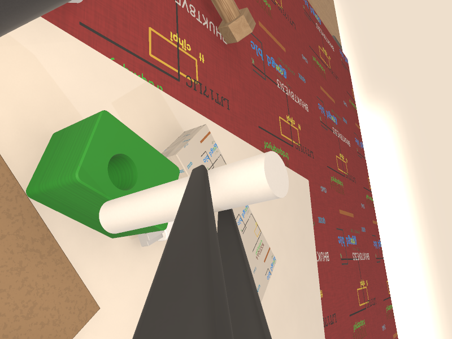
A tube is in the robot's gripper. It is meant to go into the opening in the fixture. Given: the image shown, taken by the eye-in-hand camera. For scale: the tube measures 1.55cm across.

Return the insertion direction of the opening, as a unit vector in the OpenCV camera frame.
[-0.82, 0.21, 0.54]

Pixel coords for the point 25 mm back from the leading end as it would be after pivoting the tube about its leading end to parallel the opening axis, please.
(150, 209)

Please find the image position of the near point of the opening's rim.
(108, 174)

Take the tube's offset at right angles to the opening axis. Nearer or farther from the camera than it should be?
nearer

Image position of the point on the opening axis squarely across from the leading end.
(127, 170)

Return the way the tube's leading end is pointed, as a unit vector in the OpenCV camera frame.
[-0.78, 0.24, 0.58]

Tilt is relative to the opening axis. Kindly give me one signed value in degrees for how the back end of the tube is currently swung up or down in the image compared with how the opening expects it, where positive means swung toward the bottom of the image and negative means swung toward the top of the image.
-2.1°

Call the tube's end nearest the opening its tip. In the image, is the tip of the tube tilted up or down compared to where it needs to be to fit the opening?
down

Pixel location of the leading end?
(112, 217)

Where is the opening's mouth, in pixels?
(123, 171)

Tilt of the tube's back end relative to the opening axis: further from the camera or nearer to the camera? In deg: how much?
2.5° nearer

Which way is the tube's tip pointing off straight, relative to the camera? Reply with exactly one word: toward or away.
away

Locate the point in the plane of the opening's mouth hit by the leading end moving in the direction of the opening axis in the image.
(108, 217)

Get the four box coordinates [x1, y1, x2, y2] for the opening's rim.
[107, 153, 137, 190]
